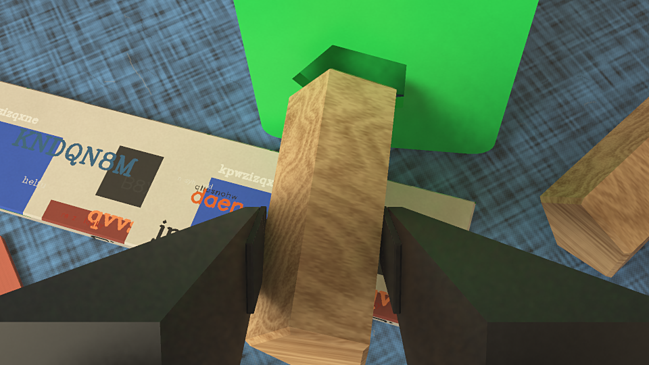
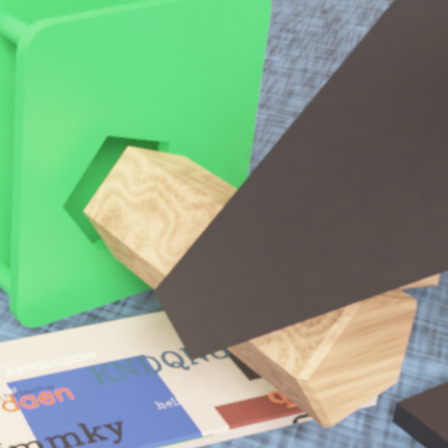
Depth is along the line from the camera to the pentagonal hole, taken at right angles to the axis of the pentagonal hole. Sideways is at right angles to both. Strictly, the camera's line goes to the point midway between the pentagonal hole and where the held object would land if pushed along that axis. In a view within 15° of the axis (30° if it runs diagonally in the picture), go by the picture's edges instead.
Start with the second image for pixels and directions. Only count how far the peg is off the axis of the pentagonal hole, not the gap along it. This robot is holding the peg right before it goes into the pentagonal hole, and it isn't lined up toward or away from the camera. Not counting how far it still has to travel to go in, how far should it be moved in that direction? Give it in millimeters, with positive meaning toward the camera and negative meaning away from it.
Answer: -2.0 mm
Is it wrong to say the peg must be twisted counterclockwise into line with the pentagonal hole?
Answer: No
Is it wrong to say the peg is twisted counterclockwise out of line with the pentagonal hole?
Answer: Yes
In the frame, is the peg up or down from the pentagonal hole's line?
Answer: It's up from the line in the frame.
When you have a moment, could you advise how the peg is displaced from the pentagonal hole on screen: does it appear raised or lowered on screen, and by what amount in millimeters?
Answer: Raised, 0.7 mm
